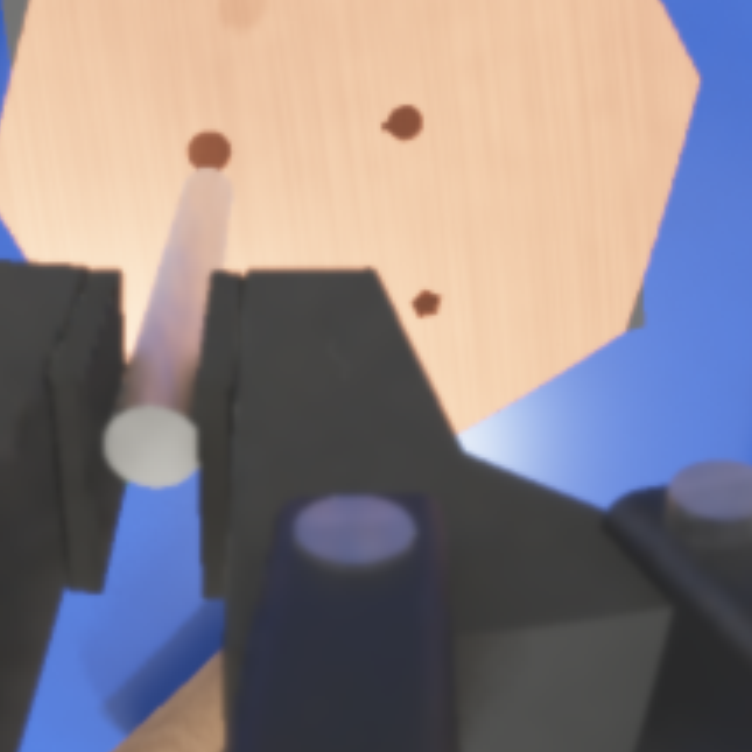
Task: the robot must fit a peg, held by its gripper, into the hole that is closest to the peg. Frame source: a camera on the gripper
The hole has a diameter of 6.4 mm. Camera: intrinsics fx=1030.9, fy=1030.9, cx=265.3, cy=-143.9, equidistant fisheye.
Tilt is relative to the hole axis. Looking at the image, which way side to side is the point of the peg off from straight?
Right
